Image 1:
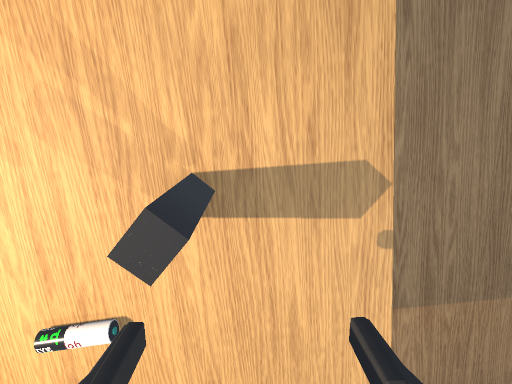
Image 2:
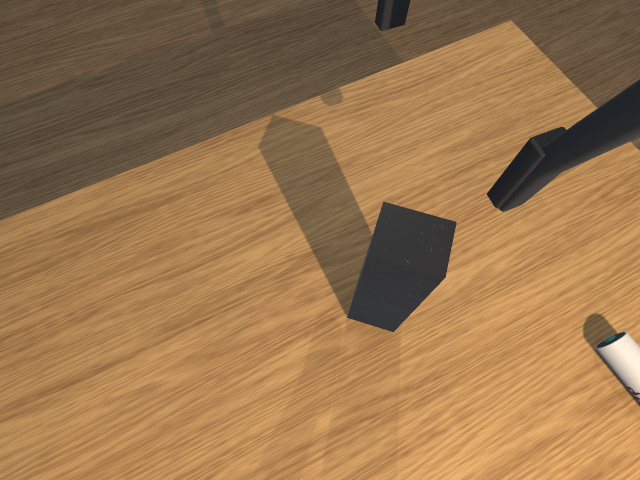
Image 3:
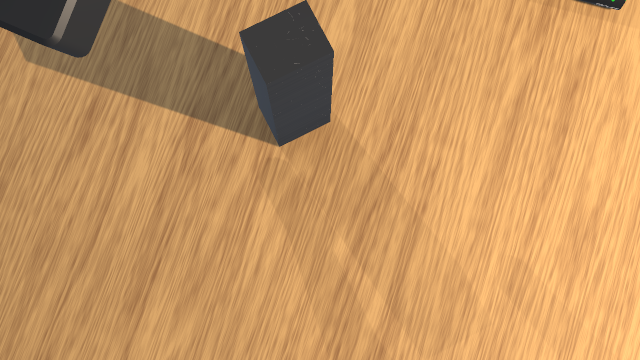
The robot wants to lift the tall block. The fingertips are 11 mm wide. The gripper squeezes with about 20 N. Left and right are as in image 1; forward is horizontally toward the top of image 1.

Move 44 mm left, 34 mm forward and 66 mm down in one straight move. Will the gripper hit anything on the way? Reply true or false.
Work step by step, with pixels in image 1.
Path of the gripper's tip: [248, 331] to [182, 221]
Height above the table: 136 mm to 70 mm
Nothing is in the way.
Answer: false
